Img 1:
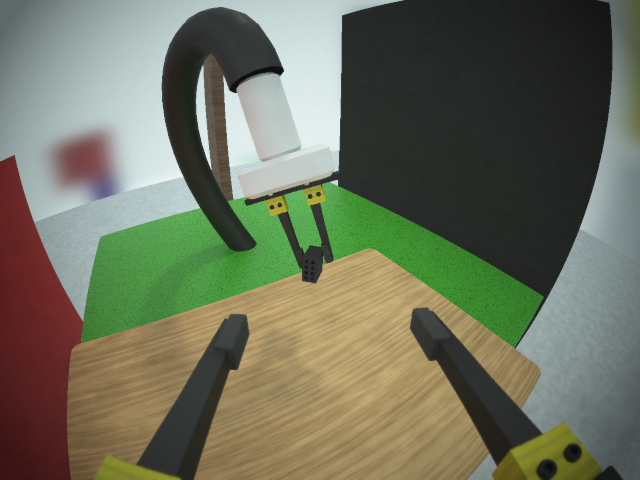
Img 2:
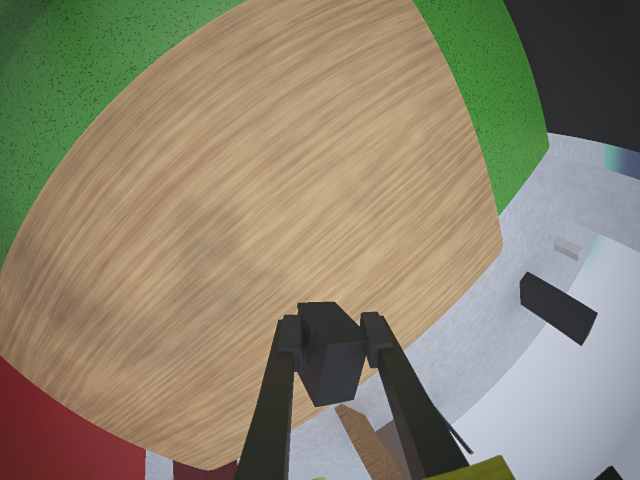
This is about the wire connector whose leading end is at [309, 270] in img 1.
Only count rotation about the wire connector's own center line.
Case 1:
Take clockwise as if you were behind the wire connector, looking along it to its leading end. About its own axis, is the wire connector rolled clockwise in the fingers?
no
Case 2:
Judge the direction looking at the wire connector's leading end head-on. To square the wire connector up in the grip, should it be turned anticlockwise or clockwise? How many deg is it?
anticlockwise, 19°
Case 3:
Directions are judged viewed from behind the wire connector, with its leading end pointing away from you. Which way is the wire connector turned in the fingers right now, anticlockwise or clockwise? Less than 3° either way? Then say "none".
anticlockwise
